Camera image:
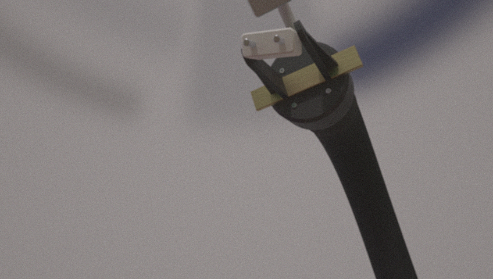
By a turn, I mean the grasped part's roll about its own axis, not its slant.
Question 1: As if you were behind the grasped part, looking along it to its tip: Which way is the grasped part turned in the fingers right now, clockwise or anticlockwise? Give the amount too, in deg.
19° anticlockwise
